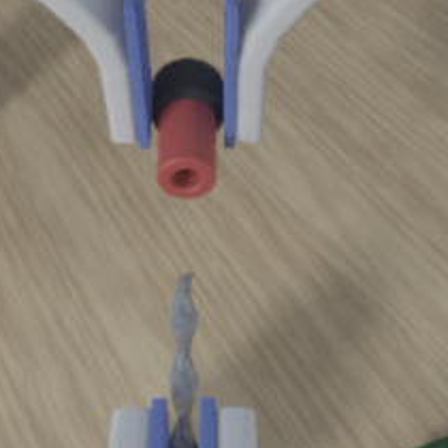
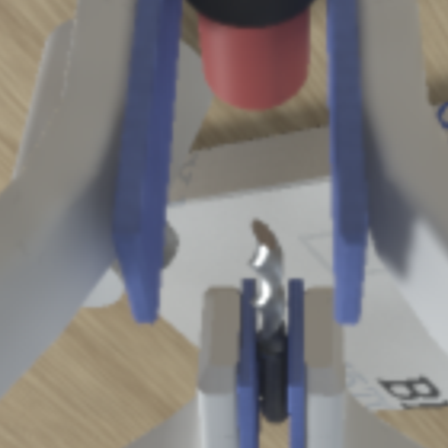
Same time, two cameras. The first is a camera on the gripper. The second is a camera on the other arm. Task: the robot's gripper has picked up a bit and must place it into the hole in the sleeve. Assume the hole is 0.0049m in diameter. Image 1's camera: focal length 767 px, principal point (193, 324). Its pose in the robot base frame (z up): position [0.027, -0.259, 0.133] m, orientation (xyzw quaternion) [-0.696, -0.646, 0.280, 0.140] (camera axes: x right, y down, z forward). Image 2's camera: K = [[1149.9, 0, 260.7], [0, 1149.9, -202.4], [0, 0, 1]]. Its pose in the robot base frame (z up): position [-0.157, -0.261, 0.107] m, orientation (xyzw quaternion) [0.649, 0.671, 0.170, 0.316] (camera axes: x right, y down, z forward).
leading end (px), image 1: (184, 279)
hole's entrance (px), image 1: (186, 180)
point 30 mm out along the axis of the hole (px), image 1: (183, 333)
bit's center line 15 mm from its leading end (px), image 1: (184, 369)
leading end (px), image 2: (263, 234)
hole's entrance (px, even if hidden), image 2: (256, 65)
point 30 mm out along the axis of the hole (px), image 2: (263, 215)
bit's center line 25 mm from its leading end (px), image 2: (270, 329)
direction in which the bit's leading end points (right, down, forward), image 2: [-0.03, -0.72, -0.69]
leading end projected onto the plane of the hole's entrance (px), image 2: (258, 114)
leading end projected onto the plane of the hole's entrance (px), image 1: (187, 158)

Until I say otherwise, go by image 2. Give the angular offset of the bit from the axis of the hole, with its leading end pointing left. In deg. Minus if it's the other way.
1

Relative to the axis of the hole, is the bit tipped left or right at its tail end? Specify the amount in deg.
1° right

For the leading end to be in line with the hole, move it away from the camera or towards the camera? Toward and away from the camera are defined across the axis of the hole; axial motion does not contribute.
away

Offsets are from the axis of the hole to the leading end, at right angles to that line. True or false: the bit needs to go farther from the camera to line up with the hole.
True

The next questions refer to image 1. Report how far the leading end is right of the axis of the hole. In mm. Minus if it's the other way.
0.0
